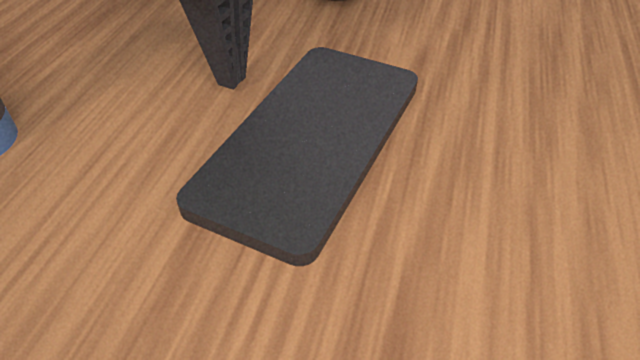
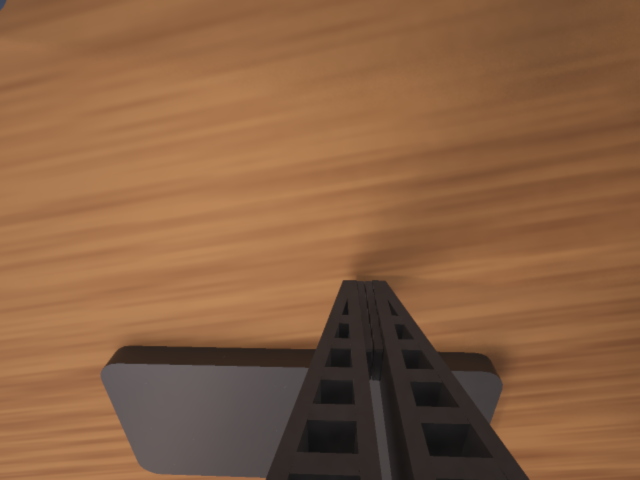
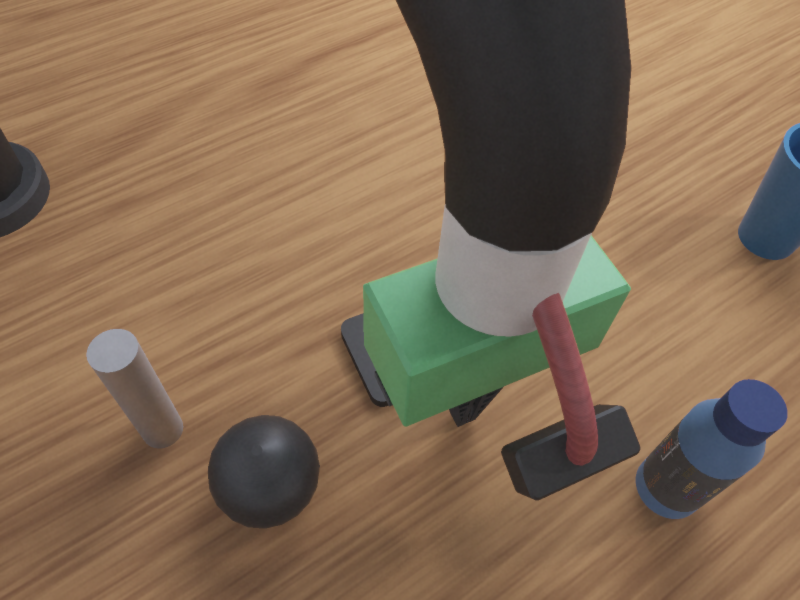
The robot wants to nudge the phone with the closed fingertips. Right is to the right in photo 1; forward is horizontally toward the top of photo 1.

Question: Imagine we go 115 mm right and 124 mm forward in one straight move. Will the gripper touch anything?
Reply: Yes.
